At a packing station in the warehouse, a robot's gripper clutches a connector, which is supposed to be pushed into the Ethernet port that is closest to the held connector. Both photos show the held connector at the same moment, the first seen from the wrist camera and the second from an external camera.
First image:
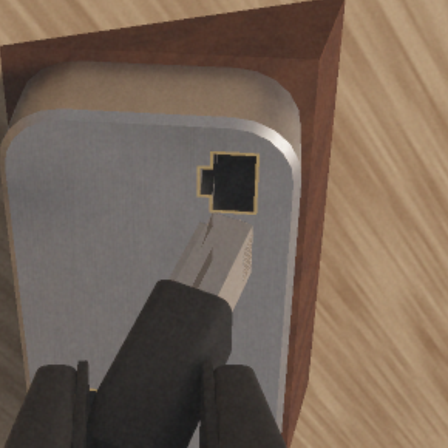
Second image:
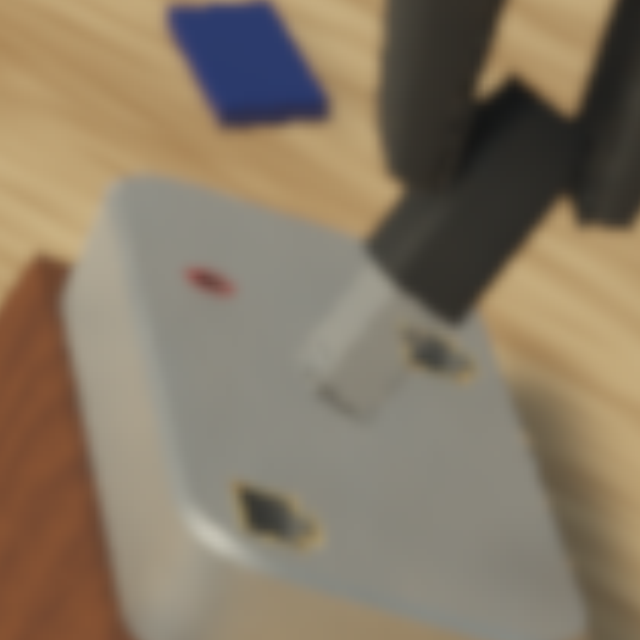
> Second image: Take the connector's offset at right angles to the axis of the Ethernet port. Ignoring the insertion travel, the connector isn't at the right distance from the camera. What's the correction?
Move it farther from the camera.
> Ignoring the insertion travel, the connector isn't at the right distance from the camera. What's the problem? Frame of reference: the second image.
It's too close to the camera.
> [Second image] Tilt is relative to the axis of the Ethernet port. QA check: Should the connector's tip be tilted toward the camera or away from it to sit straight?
The tip should be tilted 14° away from the camera.
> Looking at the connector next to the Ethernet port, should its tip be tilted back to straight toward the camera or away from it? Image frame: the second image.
Its tip should be tilted back away from the camera.
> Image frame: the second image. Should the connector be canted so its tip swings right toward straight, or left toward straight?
Right
